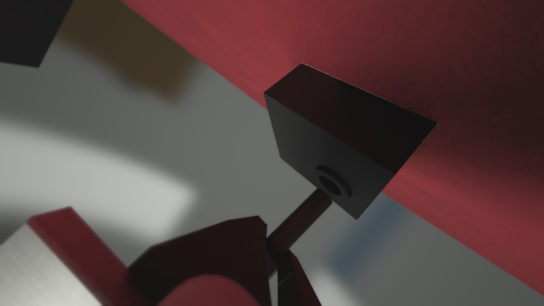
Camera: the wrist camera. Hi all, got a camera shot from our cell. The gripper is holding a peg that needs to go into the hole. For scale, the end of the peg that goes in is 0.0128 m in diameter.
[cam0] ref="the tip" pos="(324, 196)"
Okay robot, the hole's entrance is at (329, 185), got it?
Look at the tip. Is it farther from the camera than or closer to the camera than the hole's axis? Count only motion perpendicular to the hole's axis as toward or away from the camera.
farther

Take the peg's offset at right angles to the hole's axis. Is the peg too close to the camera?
No.

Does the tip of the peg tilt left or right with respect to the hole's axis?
right

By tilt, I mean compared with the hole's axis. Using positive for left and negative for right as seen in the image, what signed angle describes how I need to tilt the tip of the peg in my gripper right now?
1.8°

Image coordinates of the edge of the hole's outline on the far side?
(326, 188)

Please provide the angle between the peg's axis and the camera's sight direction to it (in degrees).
72.2

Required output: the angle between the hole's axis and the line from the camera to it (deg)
69.8

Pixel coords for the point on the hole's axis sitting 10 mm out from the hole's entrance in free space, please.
(317, 198)

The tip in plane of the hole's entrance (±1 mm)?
yes

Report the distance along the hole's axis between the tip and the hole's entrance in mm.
0.4 mm

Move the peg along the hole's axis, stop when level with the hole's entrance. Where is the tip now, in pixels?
(324, 195)

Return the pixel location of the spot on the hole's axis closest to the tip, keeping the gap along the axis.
(329, 186)
